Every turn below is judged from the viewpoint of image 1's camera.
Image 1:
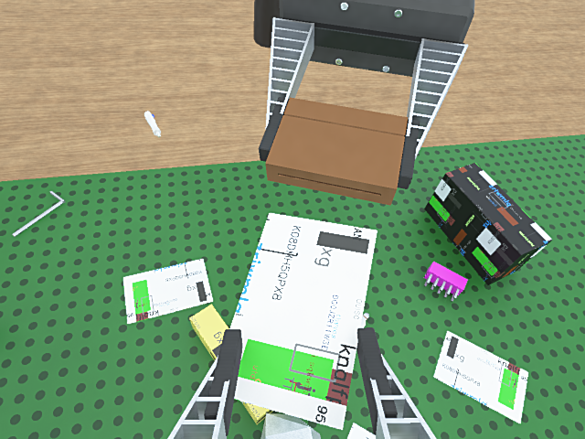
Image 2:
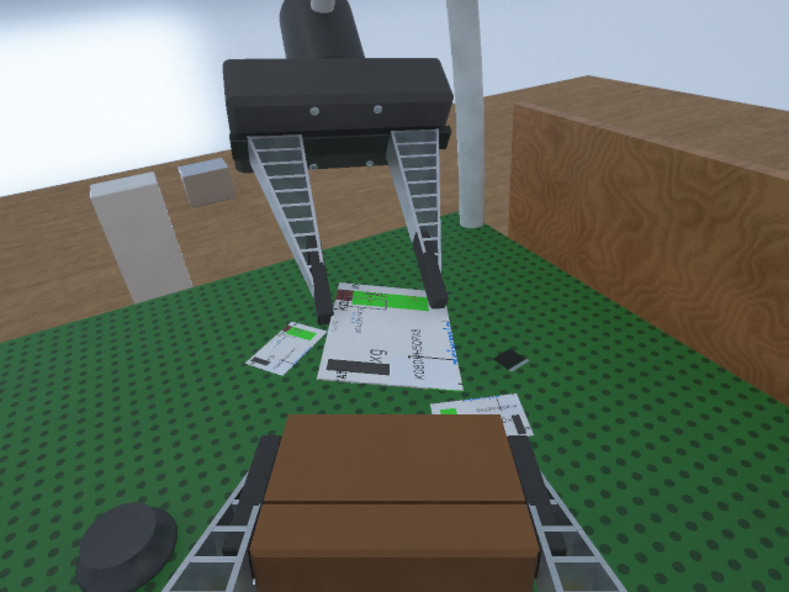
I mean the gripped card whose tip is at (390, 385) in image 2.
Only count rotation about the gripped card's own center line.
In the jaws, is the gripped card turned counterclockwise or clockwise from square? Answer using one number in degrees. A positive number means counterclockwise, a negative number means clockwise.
6

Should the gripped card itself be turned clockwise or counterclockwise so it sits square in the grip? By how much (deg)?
6° clockwise

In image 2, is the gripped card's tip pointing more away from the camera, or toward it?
toward
